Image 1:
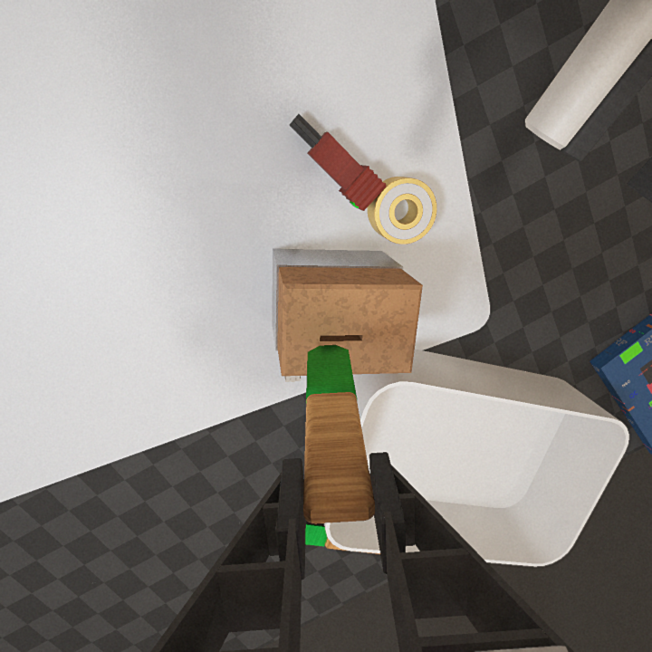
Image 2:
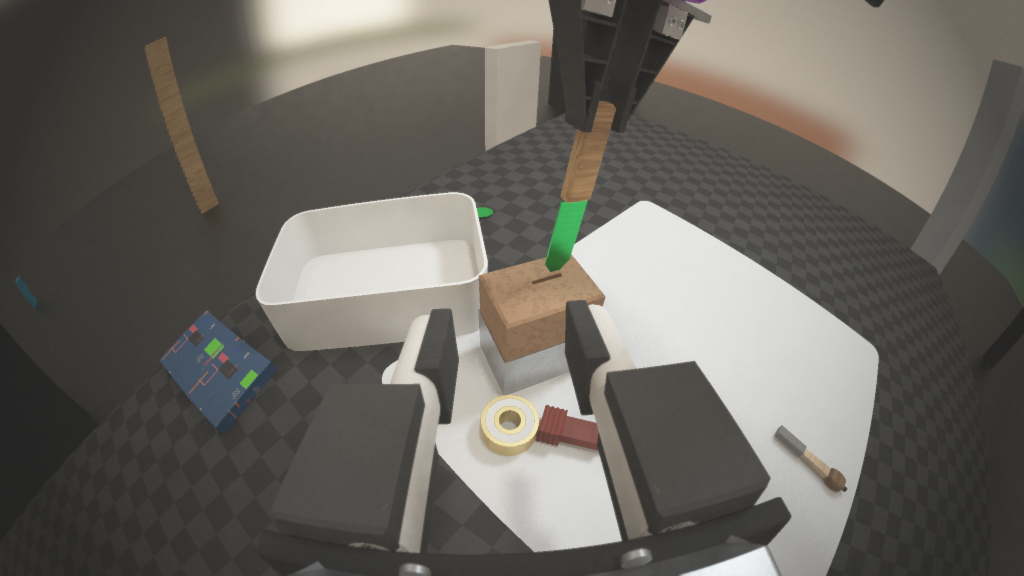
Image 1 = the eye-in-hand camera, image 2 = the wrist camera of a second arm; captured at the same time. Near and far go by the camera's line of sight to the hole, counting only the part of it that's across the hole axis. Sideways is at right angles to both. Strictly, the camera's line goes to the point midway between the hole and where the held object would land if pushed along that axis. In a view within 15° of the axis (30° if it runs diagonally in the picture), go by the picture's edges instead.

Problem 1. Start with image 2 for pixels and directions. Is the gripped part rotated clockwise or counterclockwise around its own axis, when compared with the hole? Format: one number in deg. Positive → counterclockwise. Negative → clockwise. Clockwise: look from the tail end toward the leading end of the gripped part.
6
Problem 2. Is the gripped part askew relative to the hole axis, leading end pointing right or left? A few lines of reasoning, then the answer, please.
Leading end at [554, 270]
50 mm back along its center line: [572, 208]
If it were straight, that would be at [563, 209]
The difference has a component of 9.1 px right
At about 1.65 px/mm, that's 9.1 / 1.65 = 5.5 mm
Its tail end leans asin(5.5 / 50) = 6° that way, so its leading end points left
Answer: Left
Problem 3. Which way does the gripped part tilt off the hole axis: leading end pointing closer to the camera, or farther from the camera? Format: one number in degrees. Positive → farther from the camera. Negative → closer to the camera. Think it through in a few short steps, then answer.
Leading end at [554, 270]
50 mm back along its center line: [572, 208]
If it were straight, that would be at [563, 209]
The difference has a component of 3.2 px farther from the camera
At about 0.88 px/mm, that's 3.2 / 0.88 = 3.6 mm
Its tail end leans asin(3.6 / 50) = 4° that way, so its leading end points closer to the camera
Answer: -4
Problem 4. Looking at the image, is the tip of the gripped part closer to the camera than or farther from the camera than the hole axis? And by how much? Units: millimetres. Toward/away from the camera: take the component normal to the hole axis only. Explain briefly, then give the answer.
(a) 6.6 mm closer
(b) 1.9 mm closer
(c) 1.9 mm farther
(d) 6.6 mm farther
Image 2: leading end at [554, 270], hole at [547, 278]
Image 1: leading end at [327, 345], hole at [341, 338]
Let g be the gap along the axis, d the offset away from image 2's camera, and s the offset to the right in image 2
s ≈ 4.6 mm
In image 2 it looks 6.1 mm out along the axis: 0.73 g + 0.69 d - 0.01 s = 6.1
In image 1 it looks -8.0 mm across the axis (right is positive): -0.87 d - 0.49 s = -8.0
Solving: g = 2.2 mm, d = 6.6 mm
Answer: d
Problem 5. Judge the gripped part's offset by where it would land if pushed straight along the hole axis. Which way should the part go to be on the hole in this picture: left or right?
left
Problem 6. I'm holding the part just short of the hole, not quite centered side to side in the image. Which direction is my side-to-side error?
Rightward.
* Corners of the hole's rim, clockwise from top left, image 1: [319, 335], [362, 335], [362, 340], [319, 341]
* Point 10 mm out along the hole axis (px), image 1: [345, 345]
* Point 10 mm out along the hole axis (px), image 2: [548, 267]
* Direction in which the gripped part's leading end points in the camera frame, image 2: [-0.15, 0.75, 0.65]
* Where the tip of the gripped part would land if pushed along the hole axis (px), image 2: [554, 273]
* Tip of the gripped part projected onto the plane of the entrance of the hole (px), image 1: [326, 343]
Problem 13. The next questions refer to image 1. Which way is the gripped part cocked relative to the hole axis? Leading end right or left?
Right
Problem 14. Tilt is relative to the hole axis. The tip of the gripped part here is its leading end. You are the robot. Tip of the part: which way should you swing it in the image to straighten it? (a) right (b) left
b
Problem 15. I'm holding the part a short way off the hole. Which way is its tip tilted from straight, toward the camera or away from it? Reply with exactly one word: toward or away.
away
